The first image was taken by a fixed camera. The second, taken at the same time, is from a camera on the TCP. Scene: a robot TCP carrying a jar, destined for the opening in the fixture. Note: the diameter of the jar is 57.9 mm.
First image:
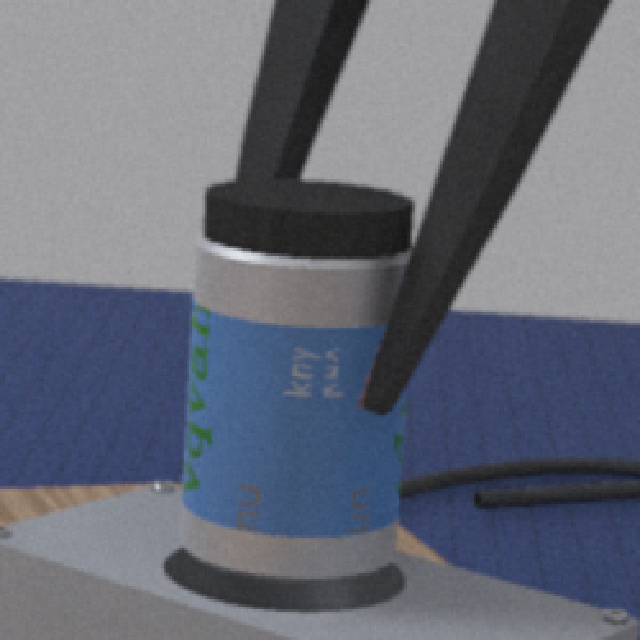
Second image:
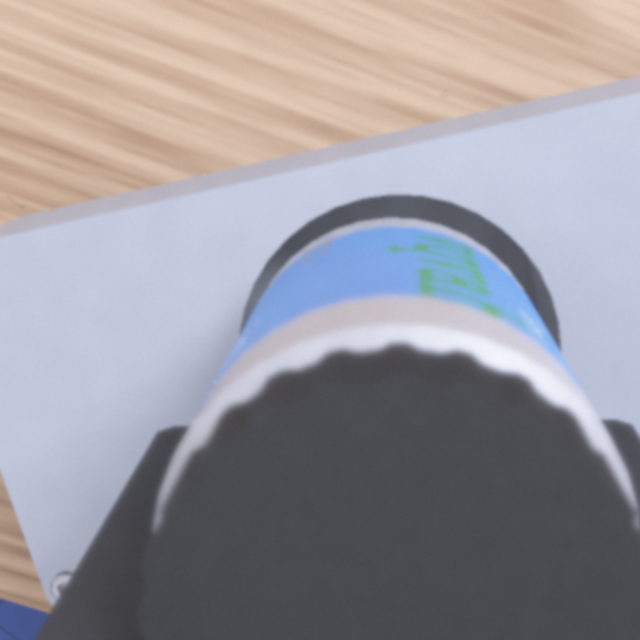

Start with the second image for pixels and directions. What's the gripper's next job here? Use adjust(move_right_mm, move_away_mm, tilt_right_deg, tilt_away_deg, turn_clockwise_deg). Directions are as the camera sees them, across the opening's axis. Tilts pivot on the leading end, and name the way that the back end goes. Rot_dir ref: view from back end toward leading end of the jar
adjust(1.2, 0.6, 0, 0, 0)
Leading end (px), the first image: (287, 551)
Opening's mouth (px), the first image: (284, 572)
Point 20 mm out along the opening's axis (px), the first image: (289, 500)
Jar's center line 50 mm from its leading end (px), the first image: (298, 370)
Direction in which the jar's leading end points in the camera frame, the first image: [-0.06, 0.99, 0.16]
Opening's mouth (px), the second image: (400, 356)
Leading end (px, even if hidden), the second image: (394, 362)
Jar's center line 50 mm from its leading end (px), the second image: (395, 457)
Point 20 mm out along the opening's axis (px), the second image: (401, 386)
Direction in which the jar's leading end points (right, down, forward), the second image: [-0.01, -0.29, 0.96]
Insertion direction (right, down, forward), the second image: [-0.01, -0.29, 0.96]
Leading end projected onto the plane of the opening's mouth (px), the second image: (394, 354)
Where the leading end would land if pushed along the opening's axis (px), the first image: (285, 573)
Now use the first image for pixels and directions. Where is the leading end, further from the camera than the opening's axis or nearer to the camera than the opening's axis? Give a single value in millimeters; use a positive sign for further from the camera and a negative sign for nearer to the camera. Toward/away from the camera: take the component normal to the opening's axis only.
-1.3
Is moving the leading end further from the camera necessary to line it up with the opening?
Yes
